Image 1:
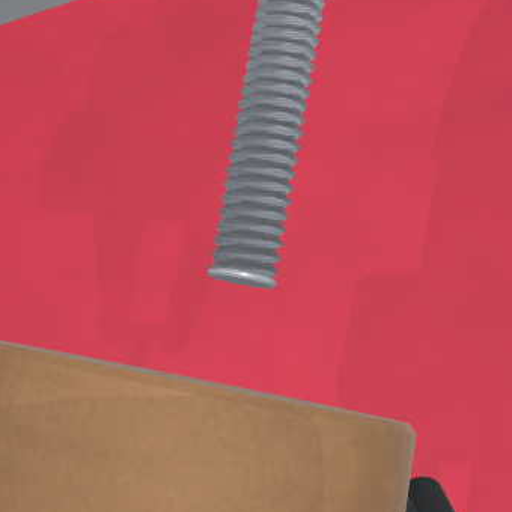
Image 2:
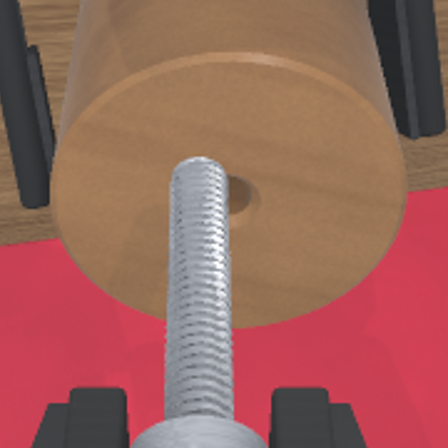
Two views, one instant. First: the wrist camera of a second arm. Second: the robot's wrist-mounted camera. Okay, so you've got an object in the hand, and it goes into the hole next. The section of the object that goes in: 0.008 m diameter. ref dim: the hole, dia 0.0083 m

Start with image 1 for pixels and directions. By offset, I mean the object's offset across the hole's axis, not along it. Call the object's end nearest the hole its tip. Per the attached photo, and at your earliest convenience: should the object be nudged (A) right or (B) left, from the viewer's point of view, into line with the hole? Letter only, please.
B
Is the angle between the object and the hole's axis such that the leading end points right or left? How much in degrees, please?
0°
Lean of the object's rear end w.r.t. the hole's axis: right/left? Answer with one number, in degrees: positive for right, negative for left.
0
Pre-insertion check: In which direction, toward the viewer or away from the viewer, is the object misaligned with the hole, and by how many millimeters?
Toward the viewer, 14.3 mm
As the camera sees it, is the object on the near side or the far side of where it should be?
the near side
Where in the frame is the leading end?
[241, 281]
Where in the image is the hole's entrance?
[190, 379]
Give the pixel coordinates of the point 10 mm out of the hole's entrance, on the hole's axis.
[205, 300]
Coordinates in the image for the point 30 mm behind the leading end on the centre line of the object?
[286, 30]
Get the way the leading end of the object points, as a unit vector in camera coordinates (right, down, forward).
[-0.19, 0.96, -0.18]
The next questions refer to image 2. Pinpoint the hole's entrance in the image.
[225, 202]
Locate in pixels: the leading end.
[199, 177]
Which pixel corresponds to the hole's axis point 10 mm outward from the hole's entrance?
[226, 244]
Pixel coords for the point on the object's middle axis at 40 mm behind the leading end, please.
[199, 400]
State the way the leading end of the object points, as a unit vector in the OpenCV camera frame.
[0.00, -0.64, 0.77]
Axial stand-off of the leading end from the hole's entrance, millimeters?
11.7 mm
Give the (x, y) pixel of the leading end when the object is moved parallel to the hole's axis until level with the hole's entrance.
[199, 128]
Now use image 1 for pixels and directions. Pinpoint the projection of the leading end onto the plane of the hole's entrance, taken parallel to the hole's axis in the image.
[222, 387]
